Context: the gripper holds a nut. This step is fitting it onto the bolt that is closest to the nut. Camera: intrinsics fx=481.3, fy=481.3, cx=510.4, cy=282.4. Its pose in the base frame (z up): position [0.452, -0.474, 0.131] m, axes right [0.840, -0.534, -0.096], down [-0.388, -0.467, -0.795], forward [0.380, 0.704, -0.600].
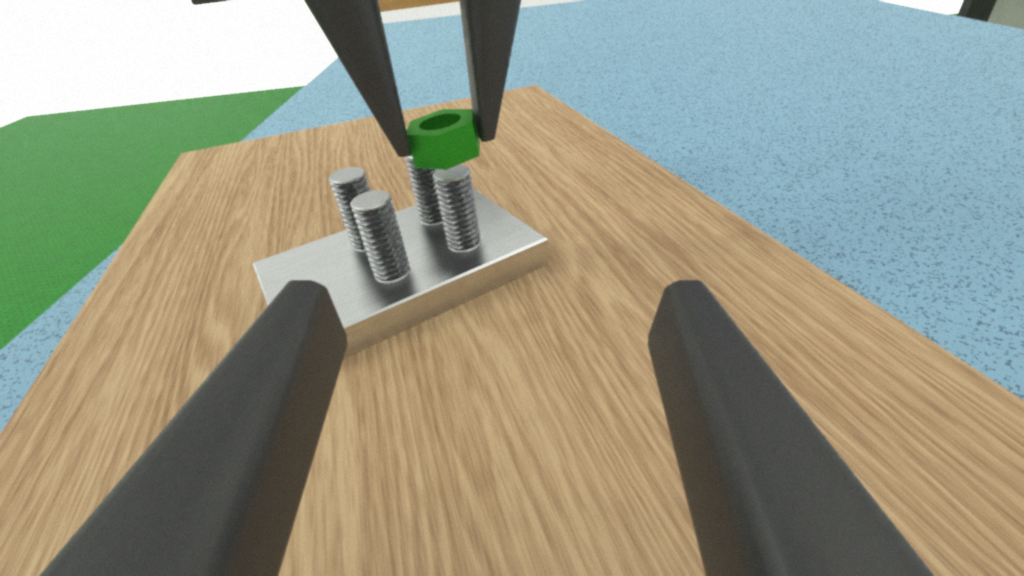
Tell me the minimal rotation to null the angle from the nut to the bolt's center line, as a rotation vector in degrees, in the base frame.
[1, 4, 0]

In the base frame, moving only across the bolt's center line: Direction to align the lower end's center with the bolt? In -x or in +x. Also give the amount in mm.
0 mm

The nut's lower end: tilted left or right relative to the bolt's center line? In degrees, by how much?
Right, 4 deg

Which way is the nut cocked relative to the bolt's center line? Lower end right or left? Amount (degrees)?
Right, 4 deg

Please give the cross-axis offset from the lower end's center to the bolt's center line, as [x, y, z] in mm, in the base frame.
[0.2, 1.0, 0.0]

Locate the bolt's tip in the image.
[451, 171]

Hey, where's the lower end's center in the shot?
[448, 154]

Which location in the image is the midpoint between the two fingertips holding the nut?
[444, 143]

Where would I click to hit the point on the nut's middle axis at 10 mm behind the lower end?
[442, 130]

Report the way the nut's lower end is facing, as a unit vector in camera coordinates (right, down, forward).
[0.17, 0.77, 0.61]

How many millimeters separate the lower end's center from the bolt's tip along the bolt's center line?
8 mm

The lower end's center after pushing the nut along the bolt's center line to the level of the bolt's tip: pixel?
[451, 172]

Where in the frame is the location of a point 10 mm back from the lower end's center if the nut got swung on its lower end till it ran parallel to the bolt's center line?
[444, 130]

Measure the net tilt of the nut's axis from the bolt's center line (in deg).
4 deg
